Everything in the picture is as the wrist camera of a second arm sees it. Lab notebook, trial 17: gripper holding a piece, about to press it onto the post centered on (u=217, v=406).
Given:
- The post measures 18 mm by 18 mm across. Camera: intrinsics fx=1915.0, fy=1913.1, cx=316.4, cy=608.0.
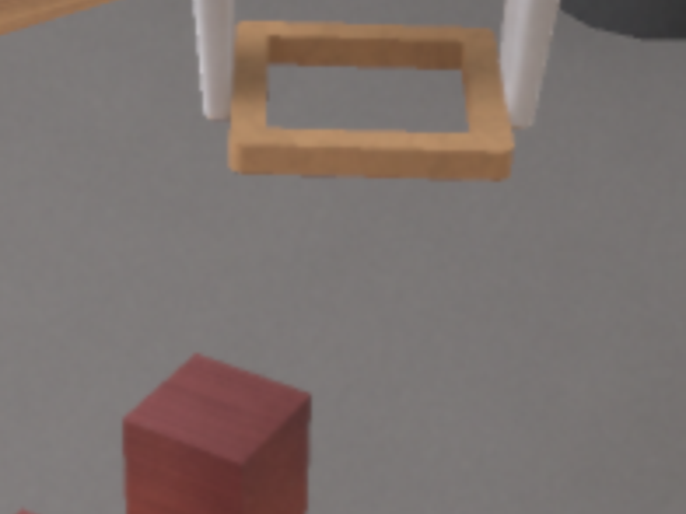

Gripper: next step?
Turn the piece 30° clockwise, as seen from its upper end. Shift the piece 18.7 mm to the left and 35.8 mm toward the viewer. Then slide it straight on.
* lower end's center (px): [367, 112]
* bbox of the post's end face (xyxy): [121, 352, 311, 463]
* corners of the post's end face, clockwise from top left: [121, 419], [195, 352], [311, 393], [241, 463]
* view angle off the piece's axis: 63°
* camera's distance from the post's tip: 25.2 cm
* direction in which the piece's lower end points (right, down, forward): [-0.03, 0.75, 0.66]
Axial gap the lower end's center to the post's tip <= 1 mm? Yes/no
no
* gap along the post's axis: 24.2 mm
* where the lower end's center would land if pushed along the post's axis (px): [358, 266]
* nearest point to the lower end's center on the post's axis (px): [217, 244]
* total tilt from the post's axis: 0°
